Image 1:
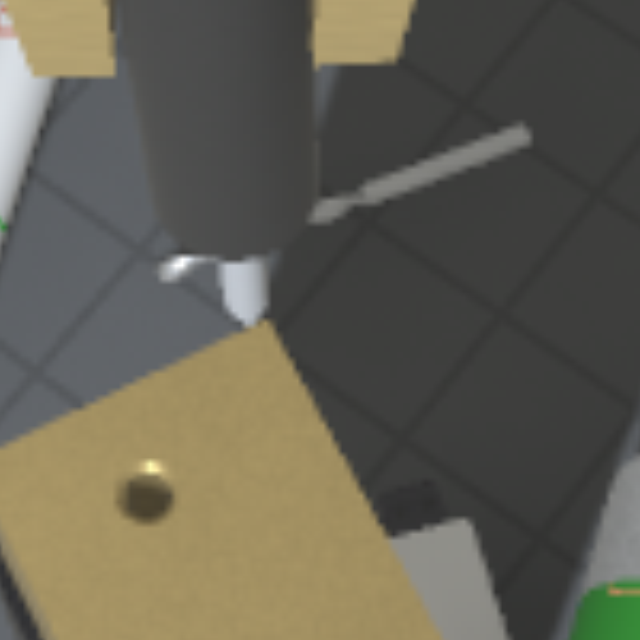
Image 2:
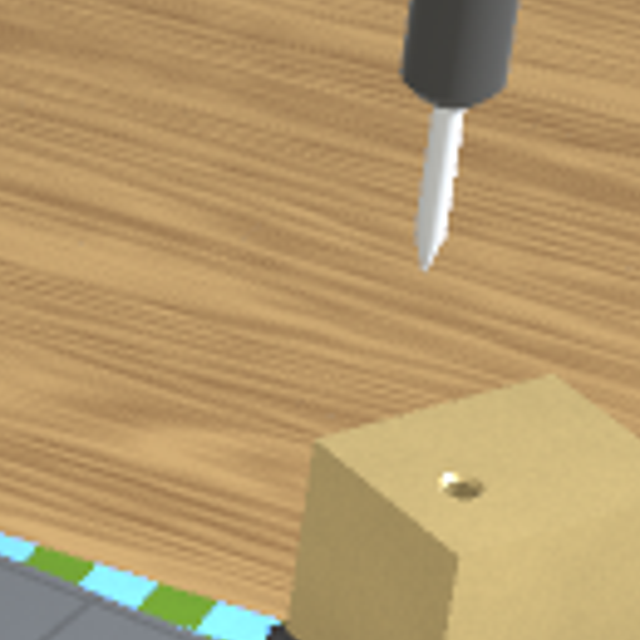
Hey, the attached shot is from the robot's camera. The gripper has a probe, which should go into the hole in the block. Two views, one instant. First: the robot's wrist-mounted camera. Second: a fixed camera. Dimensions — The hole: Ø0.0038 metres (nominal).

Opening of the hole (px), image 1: [147, 493]
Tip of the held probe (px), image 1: [249, 322]
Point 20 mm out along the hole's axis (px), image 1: [131, 406]
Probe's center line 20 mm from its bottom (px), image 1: [237, 208]
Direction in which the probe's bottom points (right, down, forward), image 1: [0.06, 0.42, 0.91]
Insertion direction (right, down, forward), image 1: [0.04, 0.40, 0.91]
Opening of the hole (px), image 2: [461, 486]
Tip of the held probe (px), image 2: [424, 271]
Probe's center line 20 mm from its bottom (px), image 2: [448, 109]
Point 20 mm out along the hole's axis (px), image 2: [488, 328]
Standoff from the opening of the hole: 22.0 mm
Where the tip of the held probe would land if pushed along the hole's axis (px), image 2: [396, 444]
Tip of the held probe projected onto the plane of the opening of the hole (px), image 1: [256, 424]
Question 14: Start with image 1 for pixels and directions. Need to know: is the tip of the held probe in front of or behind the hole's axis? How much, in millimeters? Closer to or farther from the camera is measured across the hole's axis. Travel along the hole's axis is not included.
4.5 mm behind
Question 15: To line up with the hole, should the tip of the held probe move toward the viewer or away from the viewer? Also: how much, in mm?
4.5 mm toward
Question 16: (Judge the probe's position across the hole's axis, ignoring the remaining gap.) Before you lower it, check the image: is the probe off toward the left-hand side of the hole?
No
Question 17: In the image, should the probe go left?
Yes
